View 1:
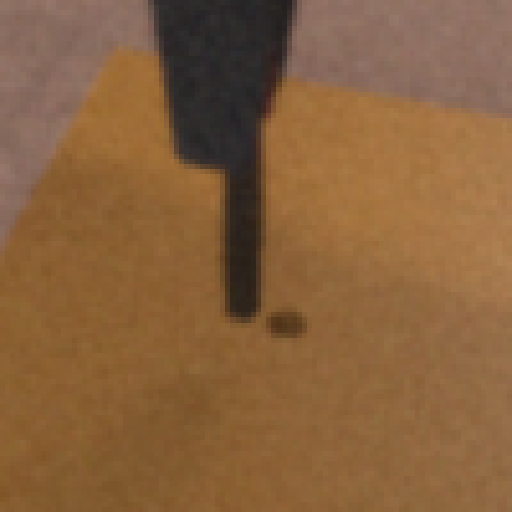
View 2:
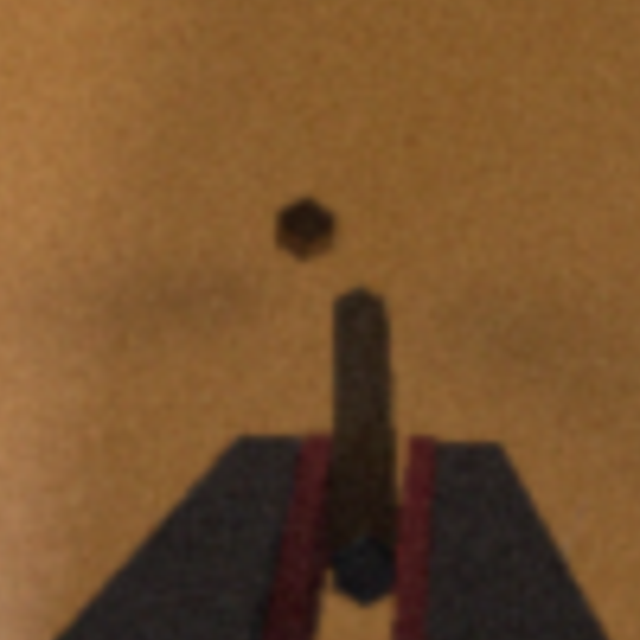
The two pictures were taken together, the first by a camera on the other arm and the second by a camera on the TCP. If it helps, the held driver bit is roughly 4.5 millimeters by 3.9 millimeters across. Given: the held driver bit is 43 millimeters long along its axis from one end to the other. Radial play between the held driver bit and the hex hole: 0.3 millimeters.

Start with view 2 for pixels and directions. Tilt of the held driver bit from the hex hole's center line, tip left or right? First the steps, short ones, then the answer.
Tip at [360, 313]
30 mm back along its center line: [363, 480]
If it were straight, that would be at [335, 467]
The difference has a component of 31.0 px right
At about 16.96 px/mm, that's 31.0 / 16.96 = 1.8 mm
Its back end leans asin(1.8 / 30) = 3° that way, so its tip points left
Answer: left
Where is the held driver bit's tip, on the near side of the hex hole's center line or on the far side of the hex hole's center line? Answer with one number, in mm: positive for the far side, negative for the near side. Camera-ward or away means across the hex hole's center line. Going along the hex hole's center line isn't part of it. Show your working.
View 2: tip at [360, 313], hex hole at [305, 229]
View 1: tip at [242, 310], hex hole at [286, 324]
Let g be the gap along the axis, d the offset away from view 2's camera, and s the offset to the right in view 2
s ≈ 5.2 mm
In view 2 it looks 4.8 mm out along the axis: 0.28 g + 0.96 d - 0.05 s = 4.8
In view 1 it looks 1.2 mm out along the axis: 0.7 g + 0.24 d - 0.67 s = 1.2
Solving: g = 5.4 mm, d = 3.7 mm
Answer: 3.7
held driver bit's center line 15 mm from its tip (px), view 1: [242, 219]
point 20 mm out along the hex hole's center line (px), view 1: [296, 199]
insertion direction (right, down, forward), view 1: [0.03, 0.70, 0.71]
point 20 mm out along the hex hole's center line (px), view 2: [282, 312]
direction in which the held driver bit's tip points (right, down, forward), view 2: [-0.02, -0.44, 0.90]
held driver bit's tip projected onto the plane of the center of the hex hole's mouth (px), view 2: [363, 291]
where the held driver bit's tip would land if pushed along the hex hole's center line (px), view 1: [241, 342]
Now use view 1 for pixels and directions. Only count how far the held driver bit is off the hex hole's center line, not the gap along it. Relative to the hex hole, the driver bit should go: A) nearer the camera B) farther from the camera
B
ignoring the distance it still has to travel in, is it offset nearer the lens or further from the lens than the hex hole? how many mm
nearer the lens, 3.5 mm
